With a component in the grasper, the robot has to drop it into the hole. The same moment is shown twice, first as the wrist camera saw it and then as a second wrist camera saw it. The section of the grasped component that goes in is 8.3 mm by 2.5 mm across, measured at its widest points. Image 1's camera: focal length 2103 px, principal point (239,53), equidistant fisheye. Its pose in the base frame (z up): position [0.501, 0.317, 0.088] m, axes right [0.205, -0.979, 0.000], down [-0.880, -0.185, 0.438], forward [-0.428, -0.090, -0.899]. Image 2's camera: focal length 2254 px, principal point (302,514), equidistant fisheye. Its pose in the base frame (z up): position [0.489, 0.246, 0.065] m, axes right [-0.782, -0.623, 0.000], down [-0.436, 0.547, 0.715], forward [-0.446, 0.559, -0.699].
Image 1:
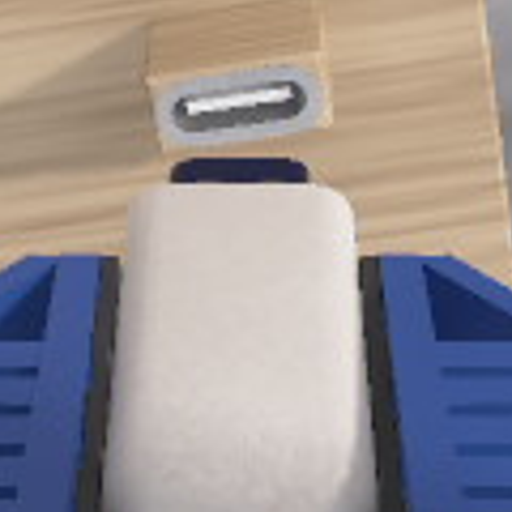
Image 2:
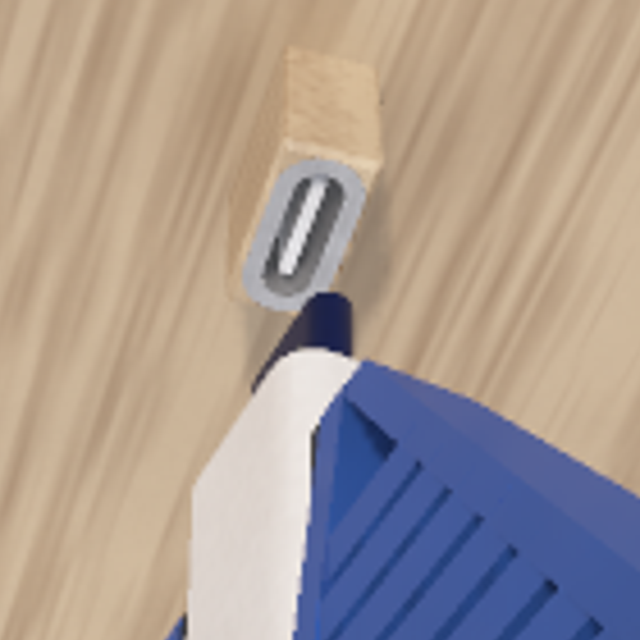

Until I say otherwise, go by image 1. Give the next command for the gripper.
Twist the component 10 degrees counterclockwise, as seen from its tail end. Then push it straight in.
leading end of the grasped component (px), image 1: (239,175)
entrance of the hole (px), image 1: (238,106)
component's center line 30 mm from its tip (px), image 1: (239,486)
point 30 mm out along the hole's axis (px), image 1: (238,379)
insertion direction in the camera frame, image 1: [0.00, -0.44, 0.90]
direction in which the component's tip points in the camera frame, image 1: [0.00, -0.44, 0.90]
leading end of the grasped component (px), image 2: (301,346)
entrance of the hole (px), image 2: (302,236)
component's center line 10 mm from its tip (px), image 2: (301,486)
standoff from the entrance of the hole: 9 mm
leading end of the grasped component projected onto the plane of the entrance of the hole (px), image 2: (301,235)
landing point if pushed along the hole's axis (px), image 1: (239,105)

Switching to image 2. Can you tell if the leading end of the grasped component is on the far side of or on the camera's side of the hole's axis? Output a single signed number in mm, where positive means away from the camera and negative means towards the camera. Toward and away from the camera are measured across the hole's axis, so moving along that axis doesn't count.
0
